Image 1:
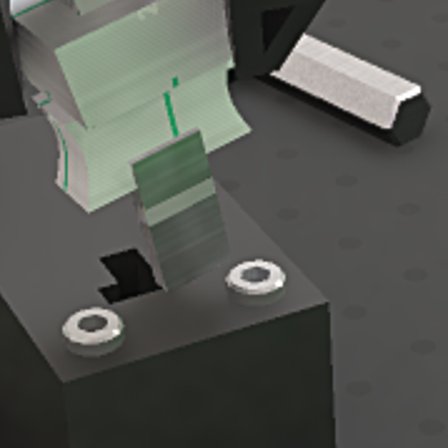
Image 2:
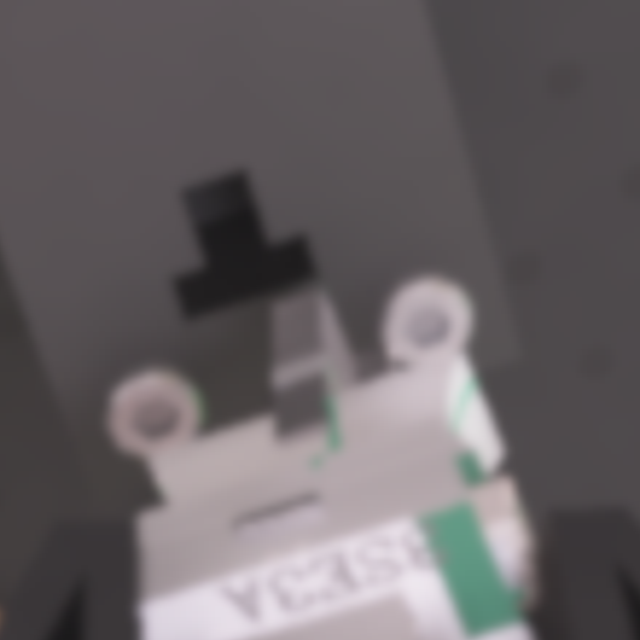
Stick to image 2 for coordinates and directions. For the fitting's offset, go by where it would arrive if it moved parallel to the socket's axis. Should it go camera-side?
Yes.
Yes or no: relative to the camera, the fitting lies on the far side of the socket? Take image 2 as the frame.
Yes
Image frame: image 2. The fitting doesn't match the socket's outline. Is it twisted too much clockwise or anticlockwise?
anticlockwise
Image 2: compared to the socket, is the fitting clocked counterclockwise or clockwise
counterclockwise
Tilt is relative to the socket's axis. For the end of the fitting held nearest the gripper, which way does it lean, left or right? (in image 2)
left
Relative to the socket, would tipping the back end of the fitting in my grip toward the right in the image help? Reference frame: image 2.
Yes
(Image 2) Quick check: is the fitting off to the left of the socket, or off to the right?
It's off to the right.
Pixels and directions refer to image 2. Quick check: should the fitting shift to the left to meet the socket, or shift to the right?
It should shift to the left.
